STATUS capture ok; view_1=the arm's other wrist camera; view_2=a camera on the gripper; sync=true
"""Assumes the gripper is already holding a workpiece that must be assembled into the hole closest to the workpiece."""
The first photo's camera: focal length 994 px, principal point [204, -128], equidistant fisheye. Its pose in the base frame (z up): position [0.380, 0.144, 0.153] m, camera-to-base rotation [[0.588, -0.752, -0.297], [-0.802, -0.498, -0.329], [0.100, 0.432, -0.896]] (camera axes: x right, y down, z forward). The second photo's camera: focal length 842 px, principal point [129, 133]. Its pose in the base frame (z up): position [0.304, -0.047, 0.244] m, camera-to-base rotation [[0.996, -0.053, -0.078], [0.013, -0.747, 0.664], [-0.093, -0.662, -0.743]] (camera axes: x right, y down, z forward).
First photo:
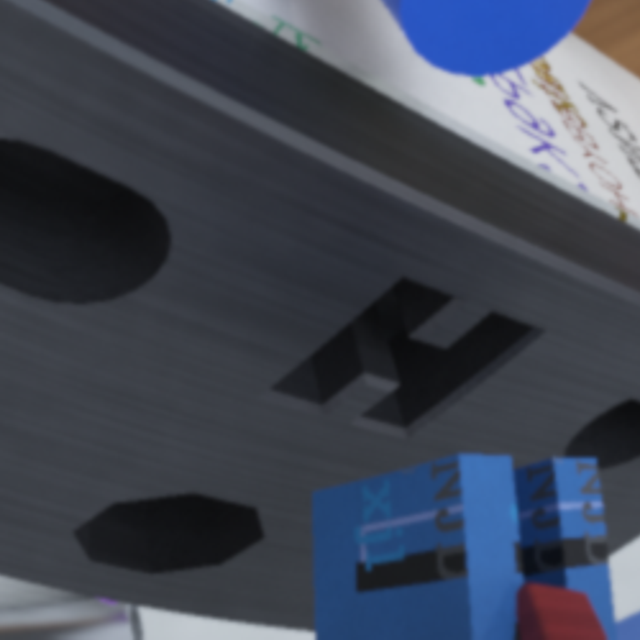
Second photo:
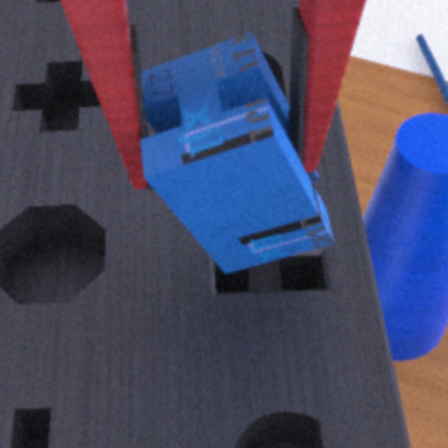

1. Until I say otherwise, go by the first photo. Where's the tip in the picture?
[454, 478]

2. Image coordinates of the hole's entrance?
[405, 367]

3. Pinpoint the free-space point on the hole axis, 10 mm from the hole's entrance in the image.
[426, 433]

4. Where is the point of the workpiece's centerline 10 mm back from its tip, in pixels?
[461, 562]

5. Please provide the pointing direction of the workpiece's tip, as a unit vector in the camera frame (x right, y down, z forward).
[0.01, -0.71, 0.70]

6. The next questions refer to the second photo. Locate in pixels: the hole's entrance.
[265, 242]

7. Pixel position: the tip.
[269, 210]

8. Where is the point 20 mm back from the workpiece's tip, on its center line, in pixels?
[238, 162]

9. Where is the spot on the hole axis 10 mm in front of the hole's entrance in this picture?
[267, 216]

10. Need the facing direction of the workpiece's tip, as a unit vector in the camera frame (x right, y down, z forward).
[0.42, 0.52, 0.75]

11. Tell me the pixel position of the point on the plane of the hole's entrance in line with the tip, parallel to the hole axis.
[266, 252]

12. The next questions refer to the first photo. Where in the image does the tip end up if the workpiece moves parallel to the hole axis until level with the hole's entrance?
[421, 371]

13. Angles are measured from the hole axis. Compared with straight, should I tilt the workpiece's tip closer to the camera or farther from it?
Farther from the camera.

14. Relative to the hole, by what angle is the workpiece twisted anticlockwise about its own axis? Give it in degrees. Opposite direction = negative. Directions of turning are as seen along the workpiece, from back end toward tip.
4

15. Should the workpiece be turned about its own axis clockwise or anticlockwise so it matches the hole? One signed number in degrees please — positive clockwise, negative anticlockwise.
4

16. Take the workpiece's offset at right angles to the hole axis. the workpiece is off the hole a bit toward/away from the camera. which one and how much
away, 2.1 mm

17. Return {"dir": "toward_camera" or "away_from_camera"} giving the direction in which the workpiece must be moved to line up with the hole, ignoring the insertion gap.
{"dir": "toward_camera"}

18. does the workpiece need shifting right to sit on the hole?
no

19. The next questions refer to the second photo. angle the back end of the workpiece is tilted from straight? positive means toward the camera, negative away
+9°

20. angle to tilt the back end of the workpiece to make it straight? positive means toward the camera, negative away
-9°
